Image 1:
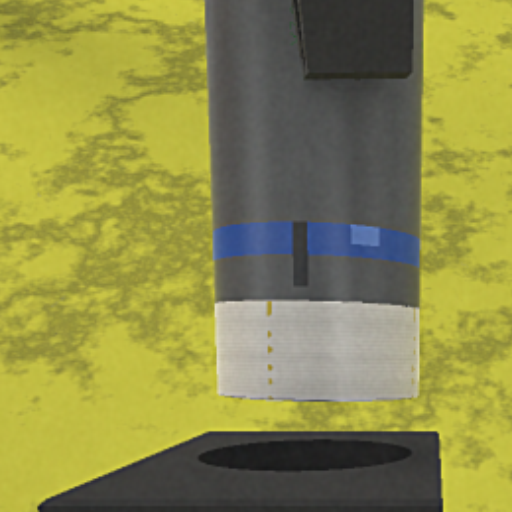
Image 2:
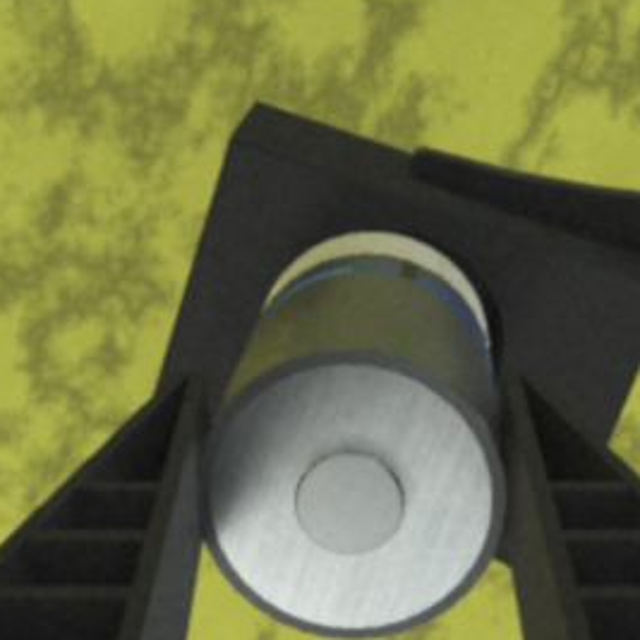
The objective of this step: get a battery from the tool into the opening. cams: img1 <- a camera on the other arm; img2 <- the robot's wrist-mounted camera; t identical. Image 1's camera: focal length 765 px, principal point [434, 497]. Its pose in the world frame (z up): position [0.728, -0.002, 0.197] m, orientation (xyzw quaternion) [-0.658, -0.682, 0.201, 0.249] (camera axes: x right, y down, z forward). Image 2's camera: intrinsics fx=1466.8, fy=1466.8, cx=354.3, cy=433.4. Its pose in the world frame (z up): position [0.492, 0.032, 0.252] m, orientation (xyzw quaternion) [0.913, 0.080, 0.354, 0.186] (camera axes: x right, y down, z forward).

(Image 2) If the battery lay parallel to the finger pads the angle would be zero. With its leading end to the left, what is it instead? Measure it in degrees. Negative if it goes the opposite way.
-3
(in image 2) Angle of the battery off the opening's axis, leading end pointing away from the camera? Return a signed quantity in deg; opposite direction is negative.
1
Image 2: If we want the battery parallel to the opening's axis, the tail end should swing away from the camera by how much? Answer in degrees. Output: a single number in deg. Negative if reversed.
1
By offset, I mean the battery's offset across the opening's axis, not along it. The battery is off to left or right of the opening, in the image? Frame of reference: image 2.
Left
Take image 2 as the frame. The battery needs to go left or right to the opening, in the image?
Right
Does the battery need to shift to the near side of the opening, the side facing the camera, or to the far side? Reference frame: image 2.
far
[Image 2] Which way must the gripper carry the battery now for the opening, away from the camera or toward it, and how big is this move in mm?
Away from the camera, 2.6 mm.
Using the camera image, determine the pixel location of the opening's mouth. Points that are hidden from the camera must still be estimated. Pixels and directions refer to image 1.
[307, 453]
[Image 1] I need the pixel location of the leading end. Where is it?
[320, 396]
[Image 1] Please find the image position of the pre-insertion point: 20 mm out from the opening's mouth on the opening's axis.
[303, 330]
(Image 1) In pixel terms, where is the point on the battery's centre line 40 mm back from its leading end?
[317, 140]
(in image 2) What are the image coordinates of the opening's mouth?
[387, 344]
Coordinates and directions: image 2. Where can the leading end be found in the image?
[372, 344]
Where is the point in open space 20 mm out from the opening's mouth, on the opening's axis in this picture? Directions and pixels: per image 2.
[385, 386]
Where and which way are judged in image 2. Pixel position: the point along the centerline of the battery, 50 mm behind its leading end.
[355, 464]
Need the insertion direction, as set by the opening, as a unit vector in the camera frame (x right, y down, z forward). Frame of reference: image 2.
[0.04, -0.35, 0.94]
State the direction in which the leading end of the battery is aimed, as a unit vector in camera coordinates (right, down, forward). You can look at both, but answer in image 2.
[0.05, -0.33, 0.94]
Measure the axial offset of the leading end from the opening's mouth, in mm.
9.2 mm
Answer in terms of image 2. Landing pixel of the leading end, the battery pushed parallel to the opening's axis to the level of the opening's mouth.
[374, 326]
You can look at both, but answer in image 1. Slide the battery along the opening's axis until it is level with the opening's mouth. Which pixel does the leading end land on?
[321, 450]
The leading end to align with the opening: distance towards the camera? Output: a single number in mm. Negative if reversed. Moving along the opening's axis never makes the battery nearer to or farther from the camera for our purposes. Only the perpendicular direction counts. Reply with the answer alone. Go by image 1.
2.4
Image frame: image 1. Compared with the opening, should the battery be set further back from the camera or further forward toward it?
Further forward
